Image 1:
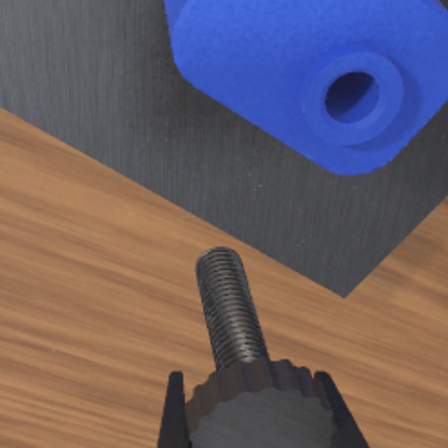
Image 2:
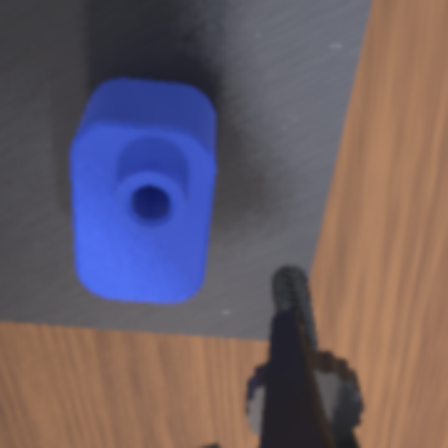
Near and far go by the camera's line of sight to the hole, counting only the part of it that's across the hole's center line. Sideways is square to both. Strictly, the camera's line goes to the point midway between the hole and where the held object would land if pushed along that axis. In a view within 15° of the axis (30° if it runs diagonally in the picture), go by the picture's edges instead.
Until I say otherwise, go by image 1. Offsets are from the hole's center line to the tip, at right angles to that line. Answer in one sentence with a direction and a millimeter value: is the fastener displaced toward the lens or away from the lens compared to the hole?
It is displaced 15 mm away from the lens.
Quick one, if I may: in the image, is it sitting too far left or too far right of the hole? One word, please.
left
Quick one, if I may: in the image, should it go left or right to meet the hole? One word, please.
right
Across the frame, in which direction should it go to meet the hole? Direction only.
right
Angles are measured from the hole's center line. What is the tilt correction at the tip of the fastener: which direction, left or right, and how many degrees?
Right, 2°
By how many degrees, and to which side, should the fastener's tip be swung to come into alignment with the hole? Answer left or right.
2 degrees, right
